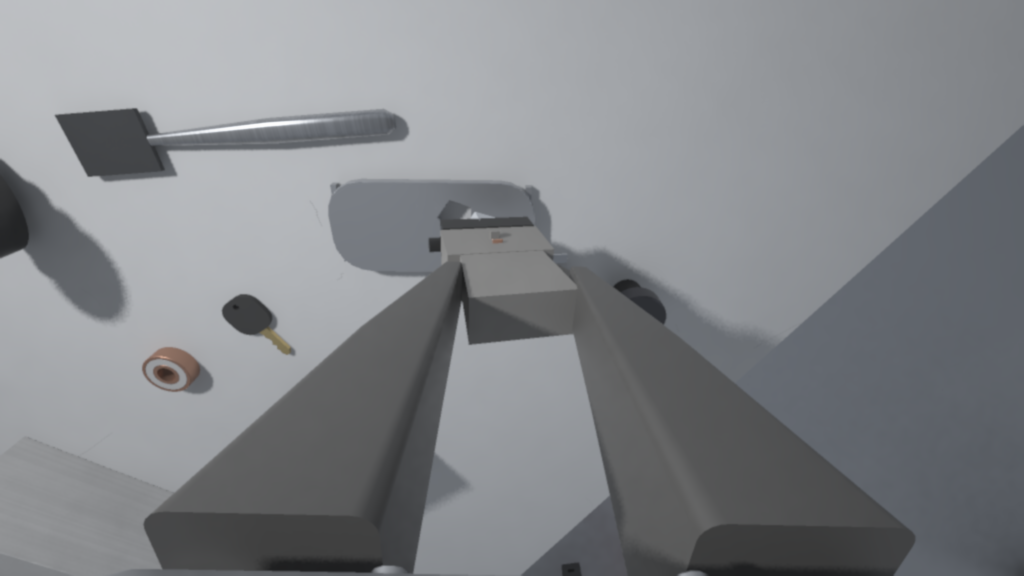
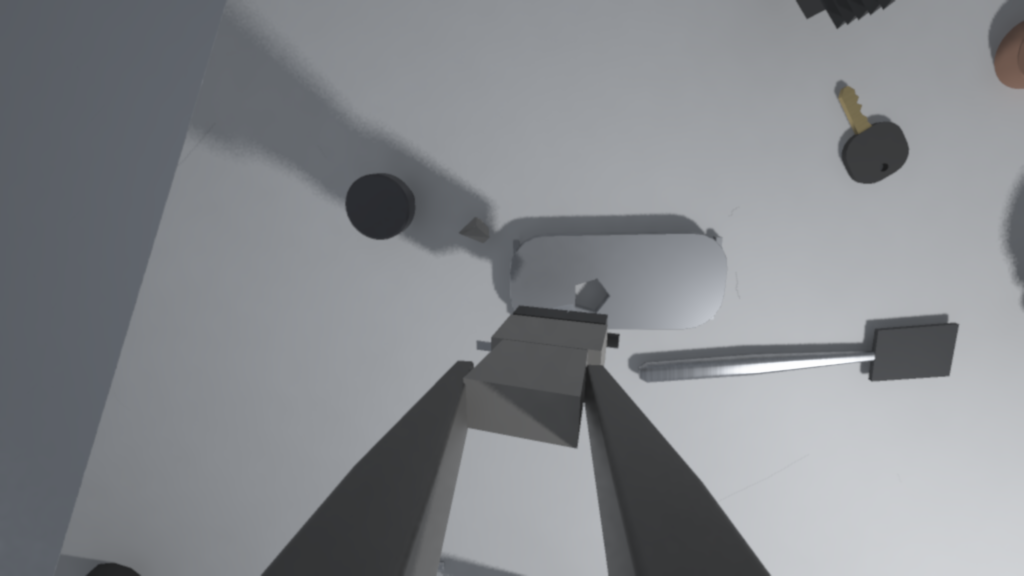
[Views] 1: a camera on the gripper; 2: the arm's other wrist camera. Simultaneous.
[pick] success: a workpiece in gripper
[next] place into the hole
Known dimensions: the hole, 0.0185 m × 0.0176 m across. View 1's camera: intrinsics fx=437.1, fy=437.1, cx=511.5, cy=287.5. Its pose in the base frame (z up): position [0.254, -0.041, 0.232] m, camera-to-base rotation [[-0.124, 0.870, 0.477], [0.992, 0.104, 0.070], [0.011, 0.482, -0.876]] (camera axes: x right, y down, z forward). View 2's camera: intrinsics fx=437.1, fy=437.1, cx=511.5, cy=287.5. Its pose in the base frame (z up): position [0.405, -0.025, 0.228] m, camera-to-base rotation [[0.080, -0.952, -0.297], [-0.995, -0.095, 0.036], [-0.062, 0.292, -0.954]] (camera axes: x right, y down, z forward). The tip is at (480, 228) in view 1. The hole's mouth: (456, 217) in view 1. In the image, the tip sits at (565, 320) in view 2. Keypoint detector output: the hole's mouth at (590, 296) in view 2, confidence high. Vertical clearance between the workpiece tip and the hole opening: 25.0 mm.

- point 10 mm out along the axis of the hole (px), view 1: (454, 224)
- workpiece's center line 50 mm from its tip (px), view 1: (503, 275)
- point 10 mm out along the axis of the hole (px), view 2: (592, 302)
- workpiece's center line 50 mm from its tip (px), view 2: (541, 368)
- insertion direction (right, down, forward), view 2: [0.06, -0.29, 0.95]
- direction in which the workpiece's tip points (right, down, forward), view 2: [0.29, -0.28, 0.91]
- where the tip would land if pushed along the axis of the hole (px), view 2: (562, 303)
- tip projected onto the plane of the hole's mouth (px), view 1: (483, 211)

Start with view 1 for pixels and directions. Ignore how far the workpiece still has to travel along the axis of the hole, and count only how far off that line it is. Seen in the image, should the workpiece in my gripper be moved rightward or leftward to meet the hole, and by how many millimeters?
Leftward, 13.1 mm

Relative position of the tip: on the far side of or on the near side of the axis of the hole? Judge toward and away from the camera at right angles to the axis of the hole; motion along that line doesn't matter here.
near side

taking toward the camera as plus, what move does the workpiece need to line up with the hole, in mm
-7.0 mm

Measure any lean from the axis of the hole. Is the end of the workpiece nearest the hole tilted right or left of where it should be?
left

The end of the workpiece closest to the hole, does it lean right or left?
It leans left.

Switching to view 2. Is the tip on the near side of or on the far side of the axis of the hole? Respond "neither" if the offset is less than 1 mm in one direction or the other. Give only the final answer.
neither
